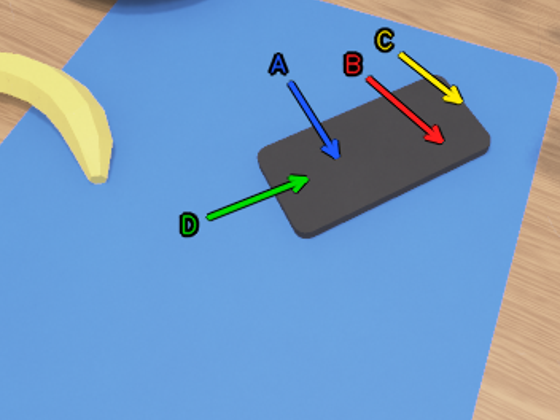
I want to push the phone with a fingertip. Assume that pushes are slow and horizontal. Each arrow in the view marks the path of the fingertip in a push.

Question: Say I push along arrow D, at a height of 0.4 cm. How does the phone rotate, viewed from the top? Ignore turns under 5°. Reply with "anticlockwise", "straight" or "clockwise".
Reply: straight
